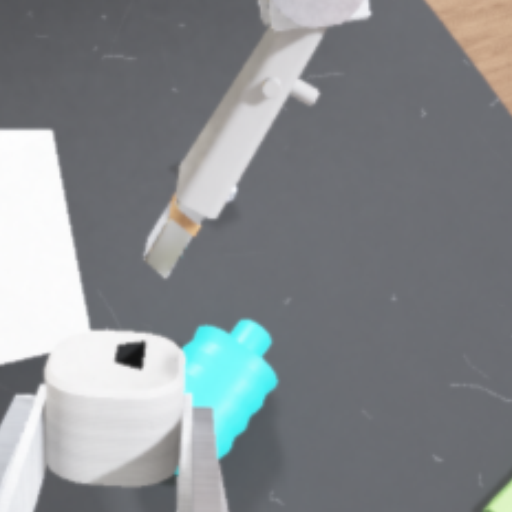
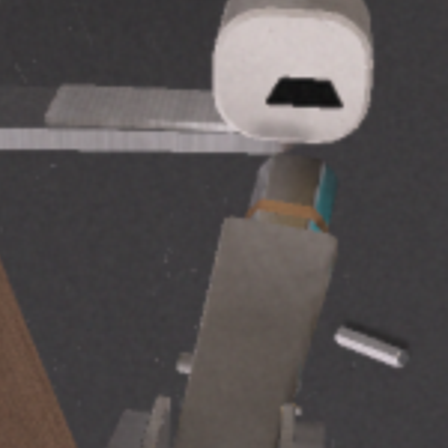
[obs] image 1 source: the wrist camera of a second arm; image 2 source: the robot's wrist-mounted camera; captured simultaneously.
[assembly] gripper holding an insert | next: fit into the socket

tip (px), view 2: [300, 164]
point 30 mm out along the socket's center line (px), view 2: [298, 186]
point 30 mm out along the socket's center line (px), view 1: [137, 171]

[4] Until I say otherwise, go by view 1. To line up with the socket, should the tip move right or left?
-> left

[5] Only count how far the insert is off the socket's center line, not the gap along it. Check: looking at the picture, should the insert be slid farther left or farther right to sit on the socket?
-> Farther left
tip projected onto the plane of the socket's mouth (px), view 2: [303, 114]
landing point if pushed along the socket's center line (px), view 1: [153, 355]
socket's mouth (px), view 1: [130, 354]

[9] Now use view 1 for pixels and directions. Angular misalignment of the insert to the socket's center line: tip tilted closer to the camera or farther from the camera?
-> farther
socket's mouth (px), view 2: [304, 92]
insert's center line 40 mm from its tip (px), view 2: [232, 419]
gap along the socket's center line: 0.0168 m
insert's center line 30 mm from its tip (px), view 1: [256, 94]

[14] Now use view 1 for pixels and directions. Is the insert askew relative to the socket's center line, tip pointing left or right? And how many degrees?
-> left, 25°

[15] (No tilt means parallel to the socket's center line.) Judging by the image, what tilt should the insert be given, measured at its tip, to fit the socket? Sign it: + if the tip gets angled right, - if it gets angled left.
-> 25°
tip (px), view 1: [157, 256]
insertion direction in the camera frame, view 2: [0.06, -0.51, 0.86]
